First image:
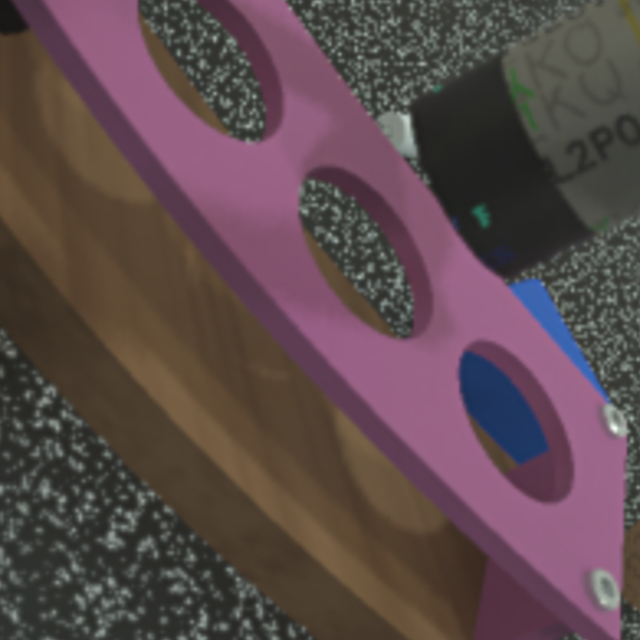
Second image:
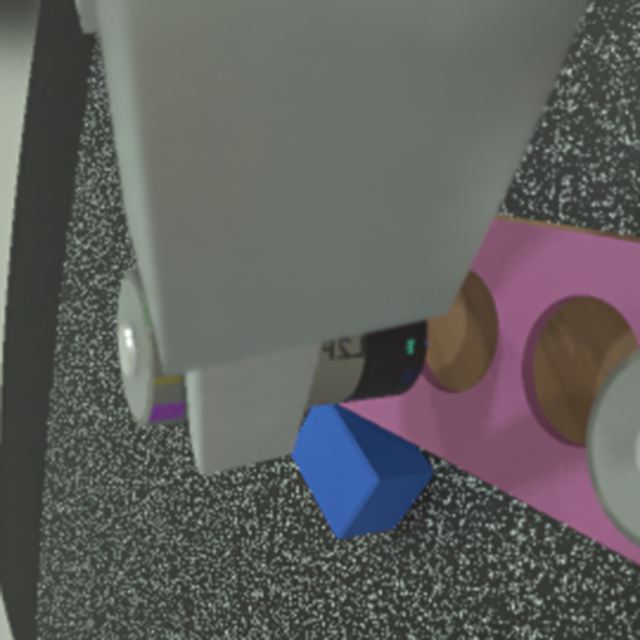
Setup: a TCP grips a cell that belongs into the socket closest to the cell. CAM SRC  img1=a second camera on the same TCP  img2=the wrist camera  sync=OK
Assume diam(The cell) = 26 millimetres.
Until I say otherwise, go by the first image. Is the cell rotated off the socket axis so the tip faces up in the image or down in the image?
up

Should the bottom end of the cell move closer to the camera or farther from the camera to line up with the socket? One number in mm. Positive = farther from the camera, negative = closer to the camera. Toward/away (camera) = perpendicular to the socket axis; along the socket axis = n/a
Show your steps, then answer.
The first image: tip at [463, 188], socket at [368, 250]
The second image: tip at [389, 328], socket at [451, 329]
Let g be the gap along the axis, d the offset away from the first image's camera, and s the offset downward in the first image
s ≈ 0.1 mm
In the first image it looks 14.5 mm out along the axis: 0.87 g + 0.5 d = 14.5
In the second image it looks 0.1 mm across the axis (down is positive): 0.9 d - 0.43 s = 0.1
Solving: g = 16.6 mm, d = 0.2 mm
=> -0.2

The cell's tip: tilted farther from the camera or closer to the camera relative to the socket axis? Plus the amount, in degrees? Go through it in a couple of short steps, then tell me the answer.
Tip at [463, 188]
20 mm back along its center line: [600, 116]
If it were straight, that would be at [590, 106]
The difference has a component of 4.8 px farther from the camera
At about 1.98 px/mm, that's 4.8 / 1.98 = 2.4 mm
Its rear end leans asin(2.4 / 20) = 7° that way, so its tip points closer to the camera
=> closer, 7°
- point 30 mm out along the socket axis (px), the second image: [334, 327]
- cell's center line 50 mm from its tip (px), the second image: [131, 349]
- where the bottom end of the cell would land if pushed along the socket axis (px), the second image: [450, 329]
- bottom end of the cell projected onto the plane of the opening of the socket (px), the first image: [369, 250]
